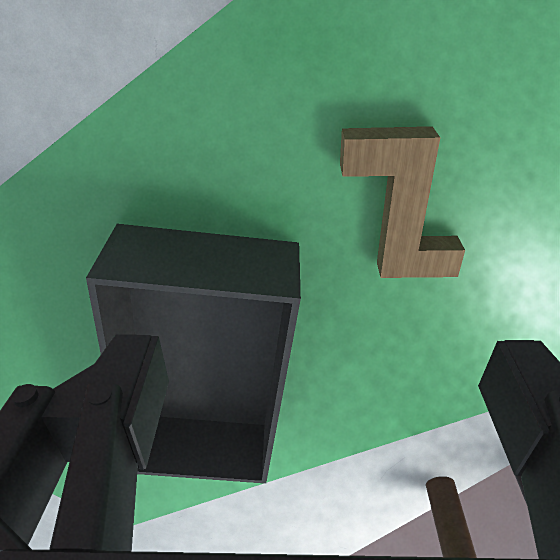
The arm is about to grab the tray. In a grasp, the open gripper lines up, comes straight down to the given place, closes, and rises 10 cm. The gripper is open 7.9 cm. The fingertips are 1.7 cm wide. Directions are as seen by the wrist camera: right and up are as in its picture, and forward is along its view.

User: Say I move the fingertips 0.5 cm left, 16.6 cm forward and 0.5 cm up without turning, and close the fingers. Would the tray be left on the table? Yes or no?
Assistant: No

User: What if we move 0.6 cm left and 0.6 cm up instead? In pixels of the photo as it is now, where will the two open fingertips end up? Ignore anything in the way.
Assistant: [139, 334] and [461, 338]

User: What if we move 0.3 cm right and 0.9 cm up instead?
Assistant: [177, 320] and [499, 324]

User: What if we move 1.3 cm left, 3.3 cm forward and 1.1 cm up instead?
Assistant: [150, 306] and [398, 309]

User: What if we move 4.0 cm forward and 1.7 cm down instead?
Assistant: [195, 389] and [432, 392]

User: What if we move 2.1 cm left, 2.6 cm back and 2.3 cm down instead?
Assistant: [19, 502] and [440, 510]

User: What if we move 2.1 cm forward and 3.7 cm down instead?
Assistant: [182, 473] and [453, 478]

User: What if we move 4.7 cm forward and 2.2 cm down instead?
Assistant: [198, 399] and [425, 402]

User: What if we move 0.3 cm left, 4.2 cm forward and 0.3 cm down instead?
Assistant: [188, 347] and [422, 350]
